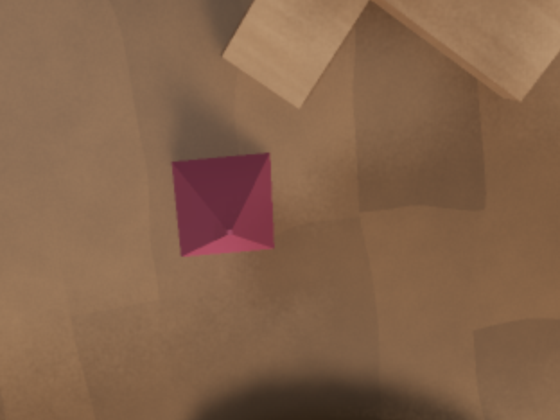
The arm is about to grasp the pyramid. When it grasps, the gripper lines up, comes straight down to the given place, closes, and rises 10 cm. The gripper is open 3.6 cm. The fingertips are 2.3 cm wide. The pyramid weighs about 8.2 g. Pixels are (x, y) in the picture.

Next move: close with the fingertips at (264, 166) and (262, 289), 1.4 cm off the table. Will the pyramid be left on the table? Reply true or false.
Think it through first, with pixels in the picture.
Way in: clear.
The fingers overlap it by 1.6 cm from their tips.
Width at the pads: 1.6 cm
Once gripped, the pads press on it about 25° from head-on.
Weight: about 8.2 g
Center of mass: (225, 212), 0.4 cm horizontally from the middle of where it's gripped
The pads can hold that.
Answer: false
